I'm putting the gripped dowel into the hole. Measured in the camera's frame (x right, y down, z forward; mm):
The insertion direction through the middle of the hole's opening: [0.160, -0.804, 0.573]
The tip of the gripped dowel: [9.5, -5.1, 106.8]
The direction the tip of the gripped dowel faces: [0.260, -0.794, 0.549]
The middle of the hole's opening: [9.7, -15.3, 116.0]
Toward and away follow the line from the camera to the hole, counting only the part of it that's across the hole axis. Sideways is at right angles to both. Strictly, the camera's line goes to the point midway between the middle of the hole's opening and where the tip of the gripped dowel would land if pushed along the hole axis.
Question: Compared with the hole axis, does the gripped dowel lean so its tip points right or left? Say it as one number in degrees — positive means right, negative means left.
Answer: +6

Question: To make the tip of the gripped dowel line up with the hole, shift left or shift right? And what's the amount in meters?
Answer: Left, 0.0019 m

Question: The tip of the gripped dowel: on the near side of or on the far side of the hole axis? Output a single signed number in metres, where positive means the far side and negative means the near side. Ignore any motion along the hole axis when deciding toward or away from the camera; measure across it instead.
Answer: -0.0017

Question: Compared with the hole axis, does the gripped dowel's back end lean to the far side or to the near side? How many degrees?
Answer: Far side, 1°
